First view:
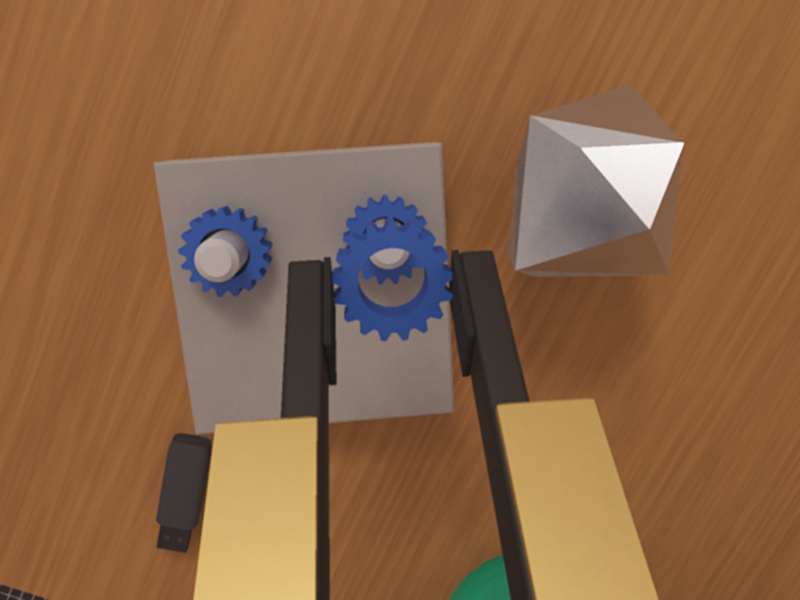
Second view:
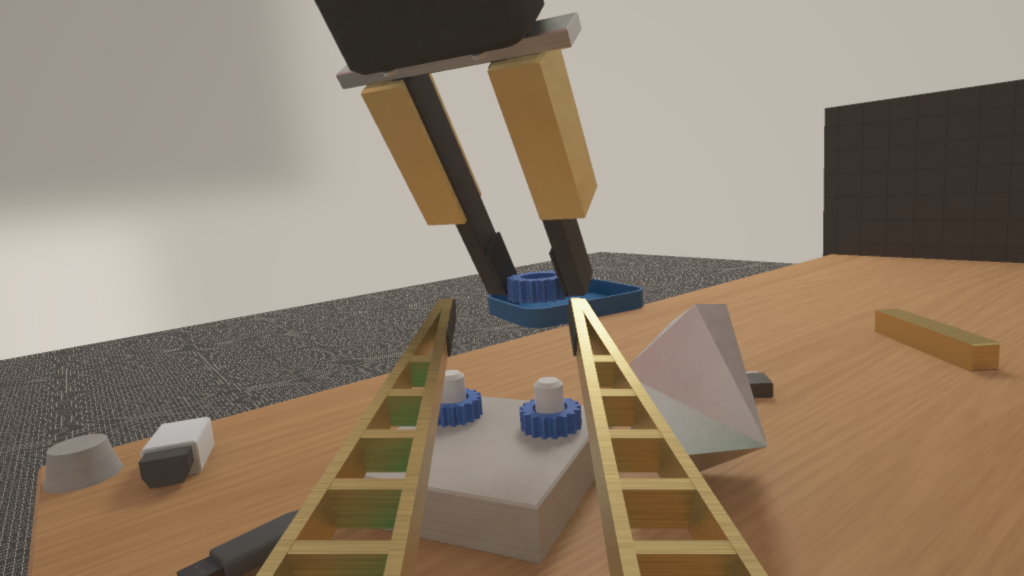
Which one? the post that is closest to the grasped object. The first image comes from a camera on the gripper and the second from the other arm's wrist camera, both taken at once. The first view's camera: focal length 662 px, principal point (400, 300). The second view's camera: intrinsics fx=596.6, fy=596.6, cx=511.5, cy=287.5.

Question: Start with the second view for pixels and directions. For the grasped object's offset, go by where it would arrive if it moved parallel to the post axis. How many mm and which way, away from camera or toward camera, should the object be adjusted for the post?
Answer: 0.8 mm toward the camera.
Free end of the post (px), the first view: (388, 248)
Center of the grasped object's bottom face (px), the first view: (391, 274)
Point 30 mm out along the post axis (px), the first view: (394, 268)
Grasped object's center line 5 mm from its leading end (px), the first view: (392, 278)
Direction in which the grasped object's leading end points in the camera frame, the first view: [-0.06, -0.24, 0.97]
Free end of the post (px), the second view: (548, 380)
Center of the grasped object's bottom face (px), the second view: (540, 297)
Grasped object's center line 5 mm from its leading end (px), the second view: (539, 286)
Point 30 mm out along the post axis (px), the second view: (543, 316)
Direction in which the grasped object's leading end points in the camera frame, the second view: [0.08, 0.98, 0.17]
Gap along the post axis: 38.6 mm
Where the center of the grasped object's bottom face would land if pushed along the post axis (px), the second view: (545, 379)
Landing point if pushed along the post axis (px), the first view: (384, 247)
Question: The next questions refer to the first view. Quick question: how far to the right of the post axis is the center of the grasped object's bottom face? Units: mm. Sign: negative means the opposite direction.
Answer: -1.2
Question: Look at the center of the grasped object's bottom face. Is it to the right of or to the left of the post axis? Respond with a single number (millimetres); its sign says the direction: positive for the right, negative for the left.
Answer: -1.2
